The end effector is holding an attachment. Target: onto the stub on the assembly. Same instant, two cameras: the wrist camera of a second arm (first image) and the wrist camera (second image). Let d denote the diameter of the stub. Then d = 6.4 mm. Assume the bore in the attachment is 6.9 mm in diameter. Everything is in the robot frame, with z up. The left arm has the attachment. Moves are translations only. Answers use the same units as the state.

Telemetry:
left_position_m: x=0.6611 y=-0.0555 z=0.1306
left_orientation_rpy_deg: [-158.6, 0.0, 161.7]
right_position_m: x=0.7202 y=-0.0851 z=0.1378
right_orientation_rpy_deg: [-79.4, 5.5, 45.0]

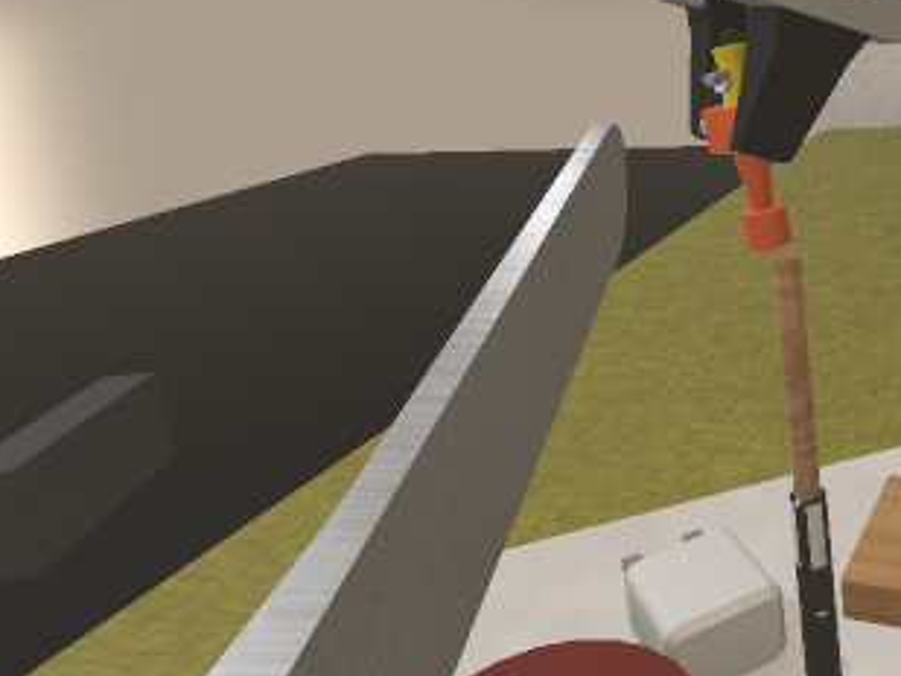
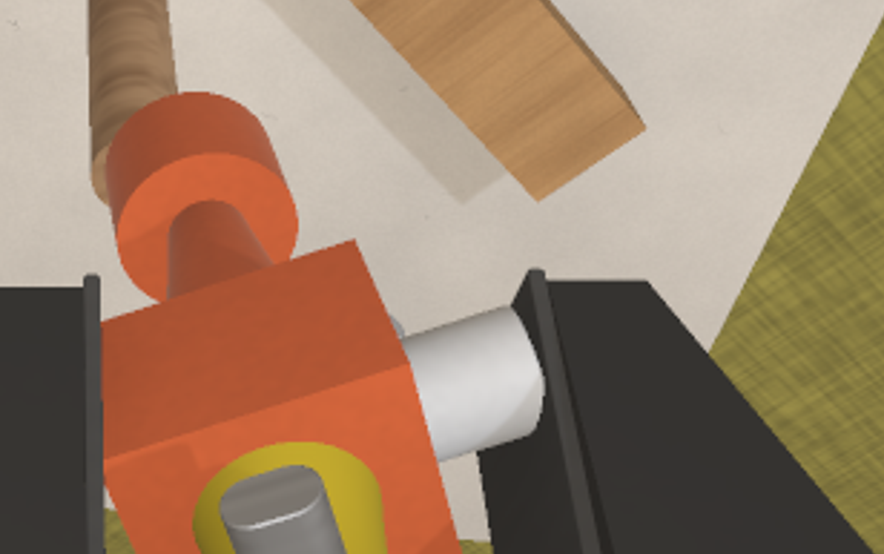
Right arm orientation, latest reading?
[-79.4, 5.5, 45.0]

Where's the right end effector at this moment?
x=0.7202 y=-0.0851 z=0.1378
